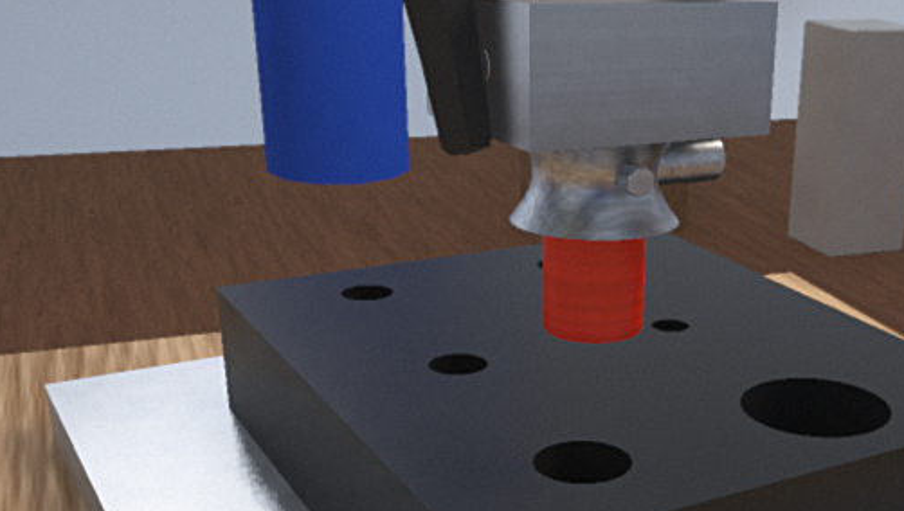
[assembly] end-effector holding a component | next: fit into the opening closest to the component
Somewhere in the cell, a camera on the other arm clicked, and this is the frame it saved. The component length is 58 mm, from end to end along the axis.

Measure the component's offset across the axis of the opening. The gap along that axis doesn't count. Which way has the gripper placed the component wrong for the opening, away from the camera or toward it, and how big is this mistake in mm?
Away from the camera, 3.1 mm.

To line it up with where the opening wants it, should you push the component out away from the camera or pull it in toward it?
Pull in

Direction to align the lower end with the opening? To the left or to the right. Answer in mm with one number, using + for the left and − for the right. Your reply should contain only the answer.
1.5
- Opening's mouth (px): (582, 461)
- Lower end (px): (592, 327)
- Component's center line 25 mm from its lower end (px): (594, 191)
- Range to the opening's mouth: 23.6 cm
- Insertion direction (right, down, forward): [-0.04, 0.92, 0.39]
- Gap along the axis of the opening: 25.5 mm
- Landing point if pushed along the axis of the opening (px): (590, 454)
